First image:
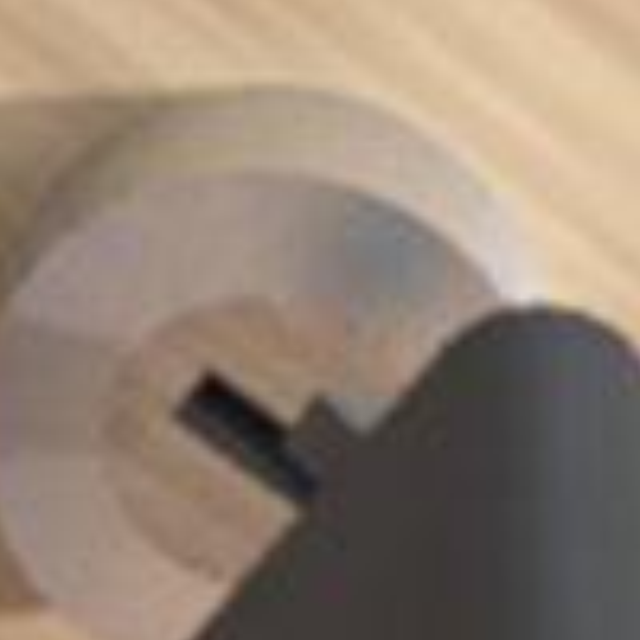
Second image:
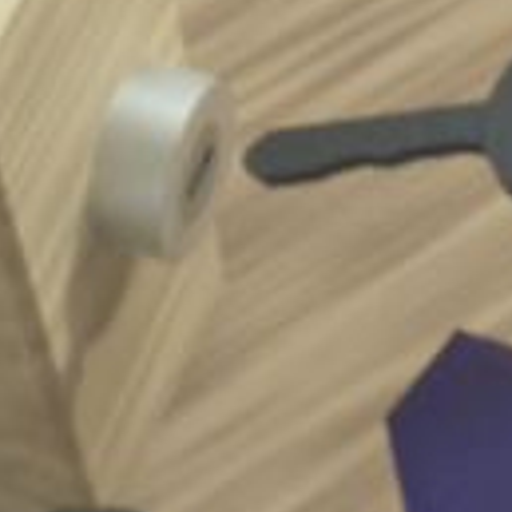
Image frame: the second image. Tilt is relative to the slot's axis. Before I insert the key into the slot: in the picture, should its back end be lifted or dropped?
Dropped
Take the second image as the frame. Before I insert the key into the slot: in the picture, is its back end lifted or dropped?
Lifted
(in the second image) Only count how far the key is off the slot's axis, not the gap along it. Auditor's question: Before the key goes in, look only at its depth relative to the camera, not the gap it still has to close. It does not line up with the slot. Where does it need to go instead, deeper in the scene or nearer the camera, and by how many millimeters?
Deeper in the scene, 4.1 mm
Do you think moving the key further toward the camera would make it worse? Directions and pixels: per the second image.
Yes
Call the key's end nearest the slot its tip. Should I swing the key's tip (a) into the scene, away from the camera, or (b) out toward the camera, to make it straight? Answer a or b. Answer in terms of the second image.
b
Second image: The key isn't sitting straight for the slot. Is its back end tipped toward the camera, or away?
Toward
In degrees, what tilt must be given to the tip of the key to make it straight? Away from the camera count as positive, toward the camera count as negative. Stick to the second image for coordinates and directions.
-5.8°
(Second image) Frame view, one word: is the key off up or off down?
up
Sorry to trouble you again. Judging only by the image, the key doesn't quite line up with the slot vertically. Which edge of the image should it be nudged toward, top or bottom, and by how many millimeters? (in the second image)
Bottom, 2.9 mm
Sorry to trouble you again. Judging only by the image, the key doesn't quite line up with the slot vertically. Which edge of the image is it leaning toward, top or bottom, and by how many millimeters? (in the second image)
Top, 2.9 mm
